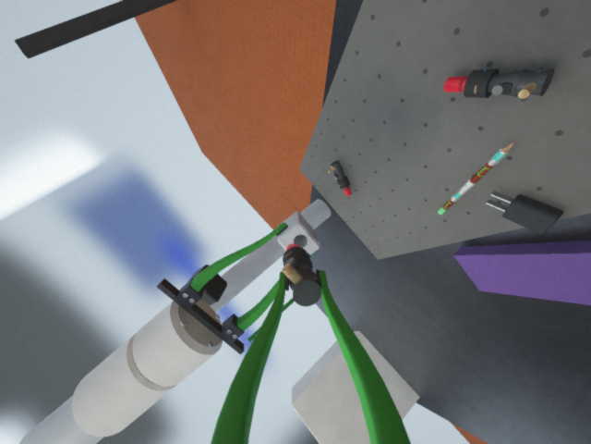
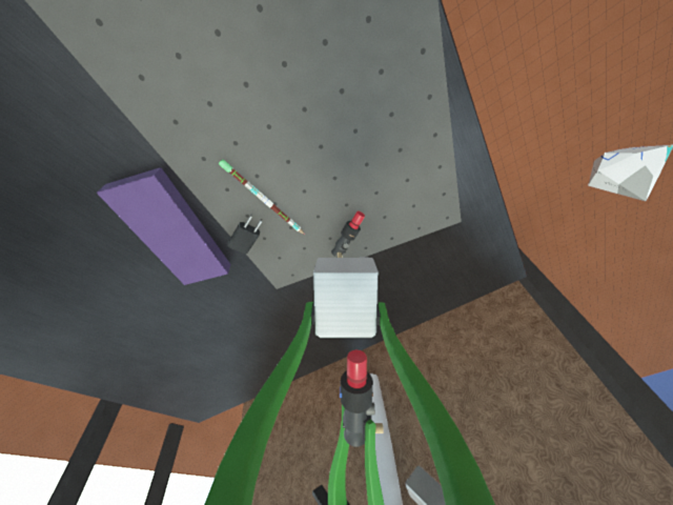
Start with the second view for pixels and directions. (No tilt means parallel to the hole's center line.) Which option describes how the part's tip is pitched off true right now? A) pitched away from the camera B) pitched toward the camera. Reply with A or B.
B
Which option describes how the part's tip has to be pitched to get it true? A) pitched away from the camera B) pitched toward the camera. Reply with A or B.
A
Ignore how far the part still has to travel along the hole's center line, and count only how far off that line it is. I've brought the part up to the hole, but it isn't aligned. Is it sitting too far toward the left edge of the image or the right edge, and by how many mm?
The right edge, 6 mm
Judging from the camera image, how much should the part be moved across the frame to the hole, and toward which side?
6 mm toward the left
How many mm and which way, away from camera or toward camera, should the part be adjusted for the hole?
6 mm away from the camera.
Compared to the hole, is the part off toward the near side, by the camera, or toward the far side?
Toward the near side, 6 mm.
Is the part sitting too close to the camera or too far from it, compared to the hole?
Too close
